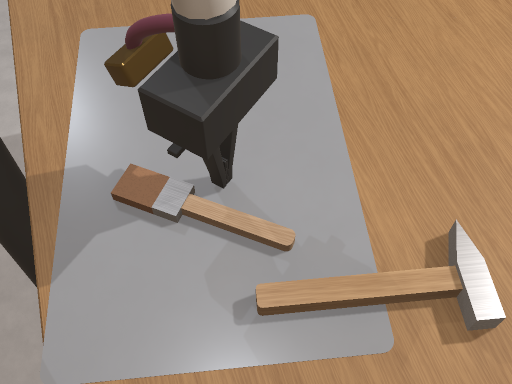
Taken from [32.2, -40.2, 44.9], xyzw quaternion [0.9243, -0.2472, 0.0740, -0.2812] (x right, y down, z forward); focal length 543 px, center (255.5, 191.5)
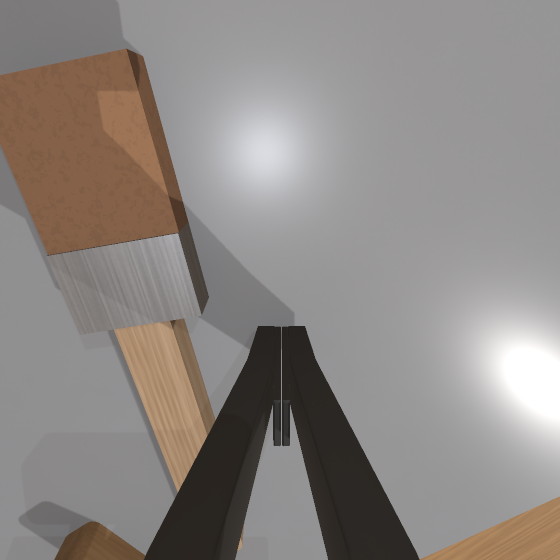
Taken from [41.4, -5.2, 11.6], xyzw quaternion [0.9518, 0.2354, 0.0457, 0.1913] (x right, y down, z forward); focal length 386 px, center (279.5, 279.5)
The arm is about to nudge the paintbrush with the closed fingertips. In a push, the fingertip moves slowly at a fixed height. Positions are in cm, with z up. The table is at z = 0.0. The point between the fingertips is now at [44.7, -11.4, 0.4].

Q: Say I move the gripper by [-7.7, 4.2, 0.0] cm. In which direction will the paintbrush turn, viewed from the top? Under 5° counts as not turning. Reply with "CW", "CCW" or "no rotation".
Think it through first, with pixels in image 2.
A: The push goes from [281, 345] to [97, 109].
In image 2, it goes mostly up.
The center of mass is at [151, 326].
The push's line passes right of the center of mass.
Pushing up, right of the center of mass, turns it counterclockwise.
Answer: CCW
